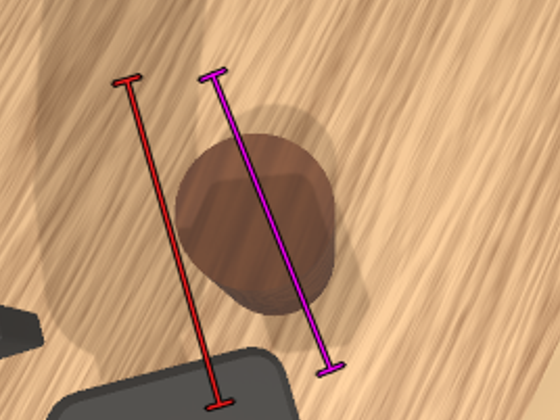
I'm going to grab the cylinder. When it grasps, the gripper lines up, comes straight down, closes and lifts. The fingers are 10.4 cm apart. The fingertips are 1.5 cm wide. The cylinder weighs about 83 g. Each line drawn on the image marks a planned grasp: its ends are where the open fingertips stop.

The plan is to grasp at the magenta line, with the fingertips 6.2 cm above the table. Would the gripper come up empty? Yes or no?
No
